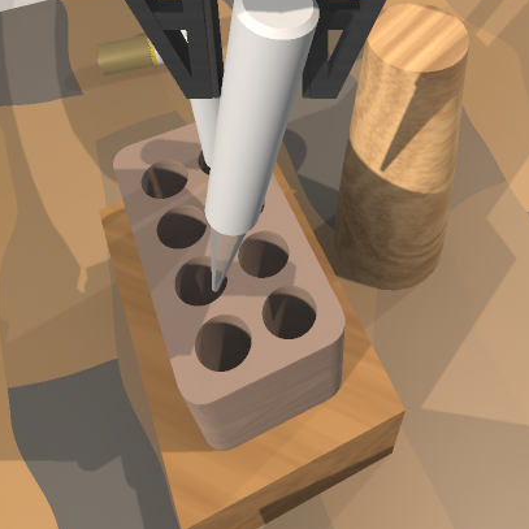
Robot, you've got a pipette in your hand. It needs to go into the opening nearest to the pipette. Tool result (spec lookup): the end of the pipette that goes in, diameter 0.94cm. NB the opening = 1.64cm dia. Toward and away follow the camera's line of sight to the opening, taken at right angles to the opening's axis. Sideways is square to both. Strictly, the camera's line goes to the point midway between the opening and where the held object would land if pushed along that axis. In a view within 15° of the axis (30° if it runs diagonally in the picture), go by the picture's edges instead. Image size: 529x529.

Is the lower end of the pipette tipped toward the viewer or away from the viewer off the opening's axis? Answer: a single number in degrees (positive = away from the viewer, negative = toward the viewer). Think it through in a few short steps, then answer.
Lower end at (215, 288)
50 mm back along its center line: (233, 205)
If it were straight, that would be at (184, 183)
The difference has a component of 32.8 px toward the viewer
At about 3.98 px/mm, that's 32.8 / 3.98 = 8.2 mm
Its top leans asin(8.2 / 50) = 9° that way, so its lower end points away from the viewer
=> 9

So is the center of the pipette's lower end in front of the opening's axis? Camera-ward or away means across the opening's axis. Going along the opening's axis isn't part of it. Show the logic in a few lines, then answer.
Lower end at (215, 288), opening at (223, 342)
Gap along the axis ≈ 22.4 mm
Pushed straight in, it lands at (225, 321)
Its miss has a component of 18.5 px away from the viewer
Scale that way ≈ 3.32 px/mm
Offset = 18.5 / 3.32 = 5.6 mm
=> No

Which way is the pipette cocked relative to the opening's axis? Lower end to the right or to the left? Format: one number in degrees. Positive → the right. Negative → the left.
-9

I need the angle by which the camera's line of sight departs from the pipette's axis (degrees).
19

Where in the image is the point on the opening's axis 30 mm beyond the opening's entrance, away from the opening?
(209, 297)

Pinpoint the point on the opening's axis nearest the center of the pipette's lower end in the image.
(213, 310)
